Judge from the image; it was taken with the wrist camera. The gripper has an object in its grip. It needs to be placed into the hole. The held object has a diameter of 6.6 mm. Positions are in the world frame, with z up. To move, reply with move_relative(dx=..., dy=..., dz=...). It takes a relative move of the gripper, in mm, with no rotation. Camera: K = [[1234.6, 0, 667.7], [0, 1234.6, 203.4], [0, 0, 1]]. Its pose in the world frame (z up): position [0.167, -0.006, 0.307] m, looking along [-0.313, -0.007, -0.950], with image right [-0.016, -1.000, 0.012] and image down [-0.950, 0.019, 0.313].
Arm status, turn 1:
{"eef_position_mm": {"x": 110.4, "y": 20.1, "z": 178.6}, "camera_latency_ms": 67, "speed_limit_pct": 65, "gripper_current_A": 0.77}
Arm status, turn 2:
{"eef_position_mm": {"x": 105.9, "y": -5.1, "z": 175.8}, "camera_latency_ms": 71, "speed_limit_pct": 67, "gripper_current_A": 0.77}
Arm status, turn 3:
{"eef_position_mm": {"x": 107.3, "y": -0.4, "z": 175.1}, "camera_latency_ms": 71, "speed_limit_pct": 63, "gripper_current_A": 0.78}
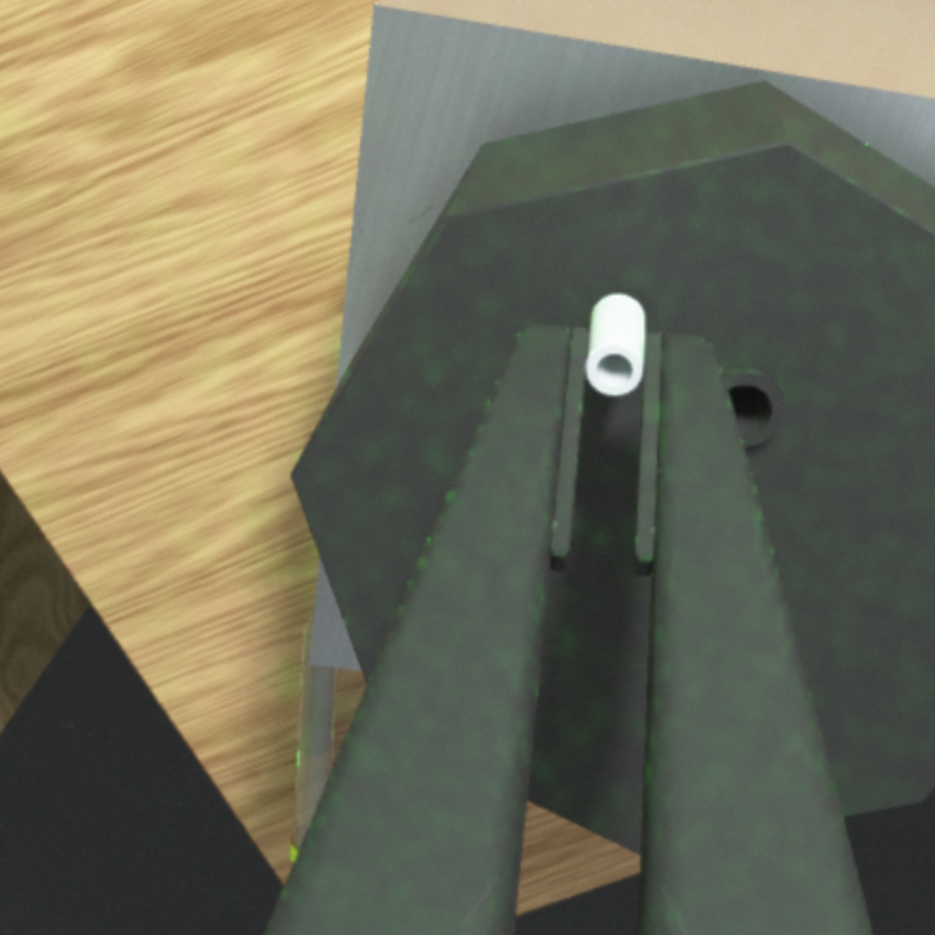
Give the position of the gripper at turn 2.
{"x": 105.9, "y": -5.1, "z": 175.8}
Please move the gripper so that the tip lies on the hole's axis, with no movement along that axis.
move_relative(dx=-13.5, dy=-15.8, dz=0.0)
